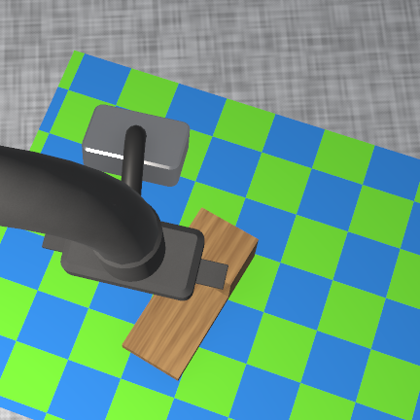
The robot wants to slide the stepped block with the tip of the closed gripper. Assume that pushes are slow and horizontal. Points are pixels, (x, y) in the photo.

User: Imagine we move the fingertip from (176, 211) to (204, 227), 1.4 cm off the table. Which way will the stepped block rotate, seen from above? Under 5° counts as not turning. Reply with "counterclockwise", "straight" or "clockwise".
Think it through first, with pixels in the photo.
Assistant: In the photo, it goes mostly right.
The center of mass is at (203, 273).
The push's line passes above the center of mass.
Pushing right, above the center of mass, turns it clockwise.
Answer: clockwise
